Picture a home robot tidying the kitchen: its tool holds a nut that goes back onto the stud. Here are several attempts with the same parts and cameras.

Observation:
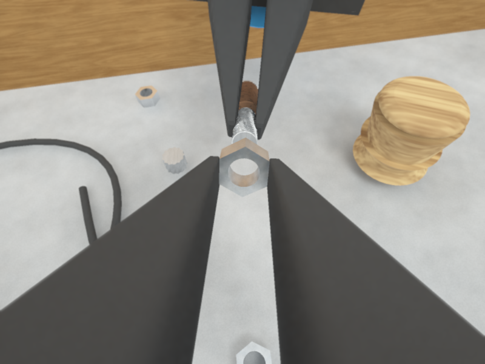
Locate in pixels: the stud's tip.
(244, 143)
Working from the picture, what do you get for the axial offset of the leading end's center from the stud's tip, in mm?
9

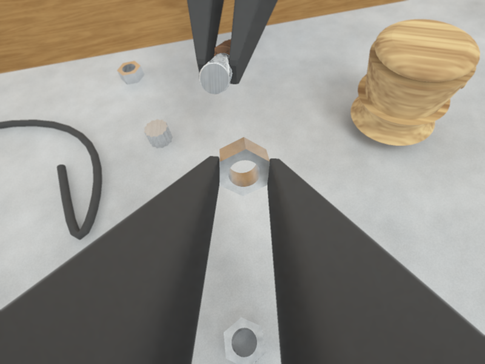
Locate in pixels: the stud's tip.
(214, 78)
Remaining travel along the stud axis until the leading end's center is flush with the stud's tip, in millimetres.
Hard to tell when looking along the axis: roughly 0 to 11 mm. A side view would help.
